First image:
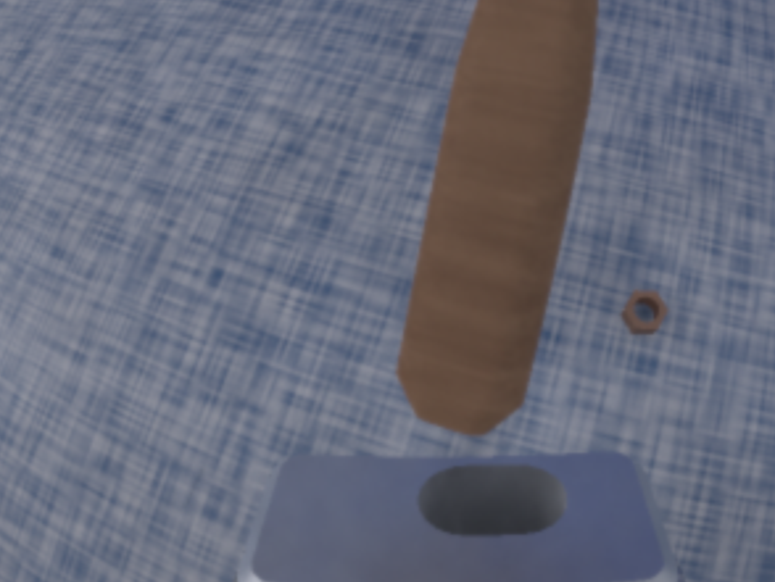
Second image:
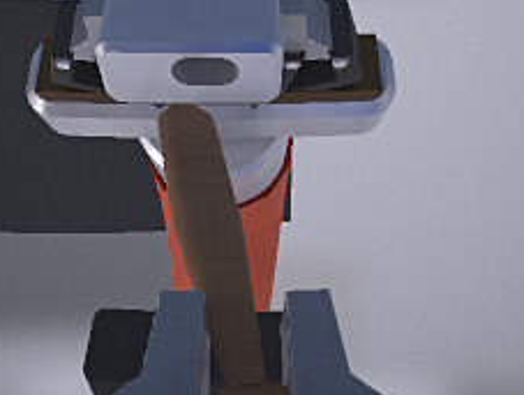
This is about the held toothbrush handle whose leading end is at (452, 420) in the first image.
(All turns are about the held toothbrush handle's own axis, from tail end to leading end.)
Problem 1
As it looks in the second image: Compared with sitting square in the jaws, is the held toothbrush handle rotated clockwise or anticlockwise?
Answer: clockwise
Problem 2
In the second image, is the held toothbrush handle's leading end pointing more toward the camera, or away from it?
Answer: away
